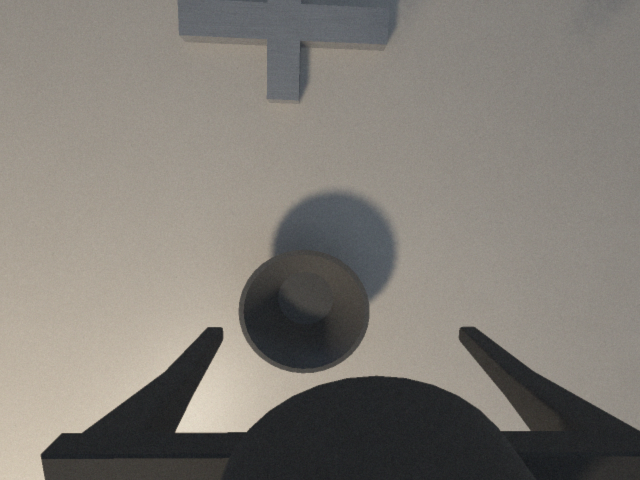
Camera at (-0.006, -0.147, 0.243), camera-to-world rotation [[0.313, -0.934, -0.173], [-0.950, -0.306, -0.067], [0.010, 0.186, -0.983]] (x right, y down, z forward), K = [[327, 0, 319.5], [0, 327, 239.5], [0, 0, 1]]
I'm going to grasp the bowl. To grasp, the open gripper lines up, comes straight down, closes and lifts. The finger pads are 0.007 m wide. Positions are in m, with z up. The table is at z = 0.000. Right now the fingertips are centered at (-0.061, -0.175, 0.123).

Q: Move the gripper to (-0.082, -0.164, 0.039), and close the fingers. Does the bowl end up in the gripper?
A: No.
